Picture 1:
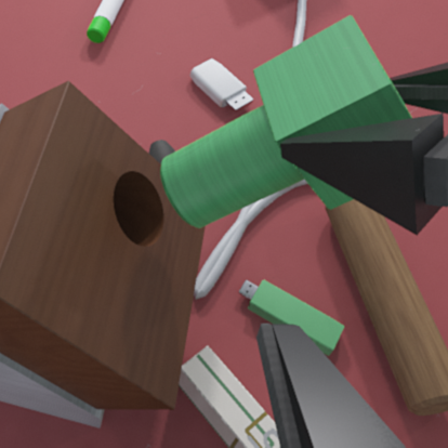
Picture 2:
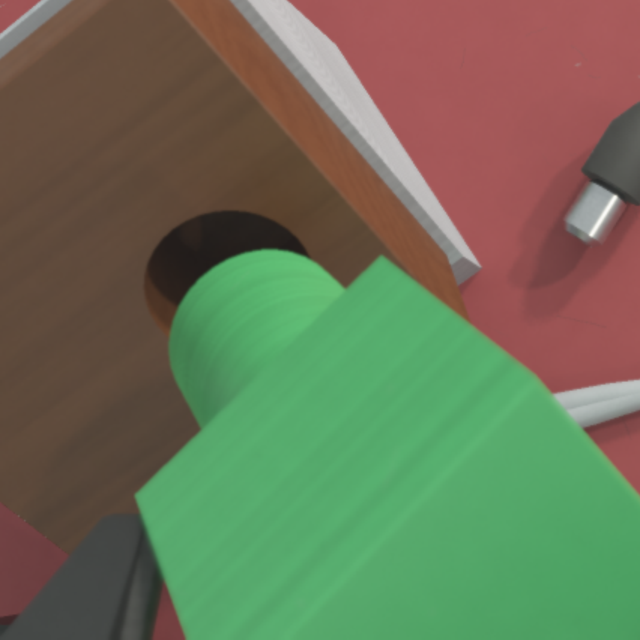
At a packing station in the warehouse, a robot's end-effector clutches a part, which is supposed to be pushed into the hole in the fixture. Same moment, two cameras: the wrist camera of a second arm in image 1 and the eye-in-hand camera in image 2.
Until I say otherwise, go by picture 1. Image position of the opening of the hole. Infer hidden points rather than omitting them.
[139, 208]

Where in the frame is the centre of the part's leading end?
[179, 194]

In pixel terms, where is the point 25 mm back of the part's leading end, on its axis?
[235, 166]

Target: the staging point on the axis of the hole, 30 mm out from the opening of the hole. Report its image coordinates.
[199, 191]

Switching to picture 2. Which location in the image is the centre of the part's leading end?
[258, 333]

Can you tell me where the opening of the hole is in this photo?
[231, 287]

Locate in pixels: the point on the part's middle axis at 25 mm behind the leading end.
[305, 394]

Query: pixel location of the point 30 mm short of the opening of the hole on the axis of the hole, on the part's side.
[227, 378]

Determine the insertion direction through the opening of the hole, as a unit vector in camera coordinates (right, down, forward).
[-0.15, -0.41, 0.90]

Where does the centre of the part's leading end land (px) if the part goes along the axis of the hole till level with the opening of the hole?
[258, 284]

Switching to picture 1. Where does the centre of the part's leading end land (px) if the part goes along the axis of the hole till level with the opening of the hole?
[145, 203]

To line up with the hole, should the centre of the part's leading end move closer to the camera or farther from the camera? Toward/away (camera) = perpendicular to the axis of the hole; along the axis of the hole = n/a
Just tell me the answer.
Closer

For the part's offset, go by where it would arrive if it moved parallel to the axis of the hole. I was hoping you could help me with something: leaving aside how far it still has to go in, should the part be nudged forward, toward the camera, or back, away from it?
forward

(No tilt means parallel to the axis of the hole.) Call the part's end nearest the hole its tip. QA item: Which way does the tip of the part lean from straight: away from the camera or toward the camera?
The tip leans 15° toward the camera.

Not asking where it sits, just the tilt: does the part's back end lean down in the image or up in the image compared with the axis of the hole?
Up
